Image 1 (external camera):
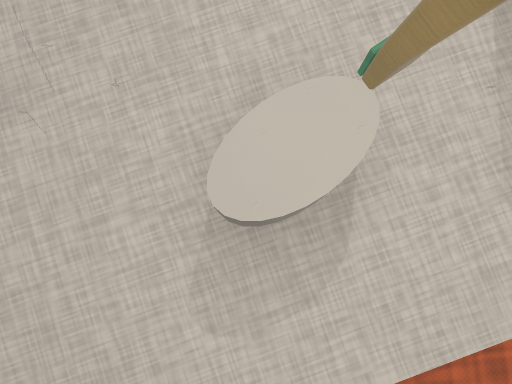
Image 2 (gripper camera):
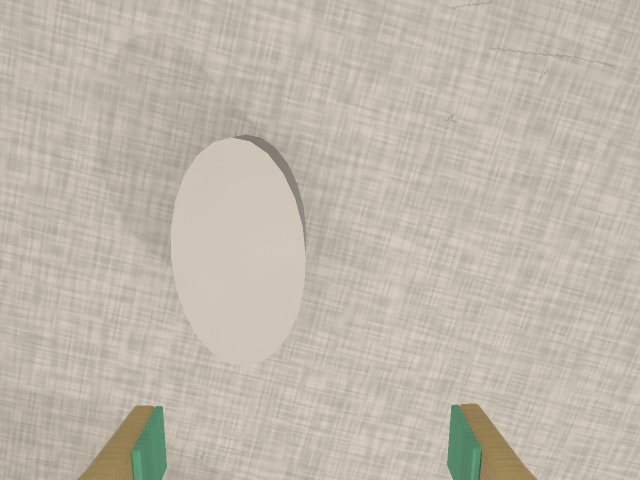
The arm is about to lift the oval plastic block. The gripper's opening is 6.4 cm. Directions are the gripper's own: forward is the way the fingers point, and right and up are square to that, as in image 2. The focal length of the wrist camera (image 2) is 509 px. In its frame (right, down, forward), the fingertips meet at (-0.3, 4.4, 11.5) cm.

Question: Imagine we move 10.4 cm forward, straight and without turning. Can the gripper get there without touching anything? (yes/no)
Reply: no

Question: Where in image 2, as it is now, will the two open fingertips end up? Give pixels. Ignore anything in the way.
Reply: (232, 288) and (383, 288)
